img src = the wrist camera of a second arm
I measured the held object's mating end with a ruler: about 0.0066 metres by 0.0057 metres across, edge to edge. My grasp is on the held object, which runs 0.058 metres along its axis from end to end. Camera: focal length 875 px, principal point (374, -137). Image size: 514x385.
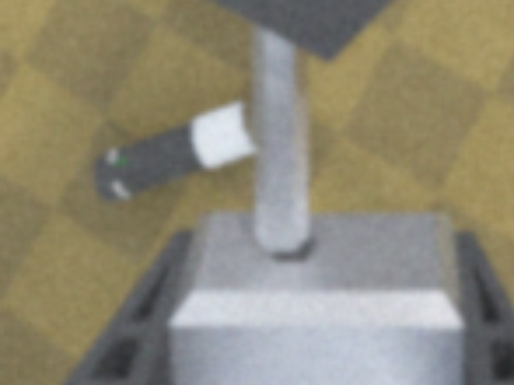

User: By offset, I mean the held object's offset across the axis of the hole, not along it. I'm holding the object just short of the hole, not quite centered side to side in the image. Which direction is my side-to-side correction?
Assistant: Rightward.

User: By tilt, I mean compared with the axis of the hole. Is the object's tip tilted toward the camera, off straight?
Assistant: Yes.
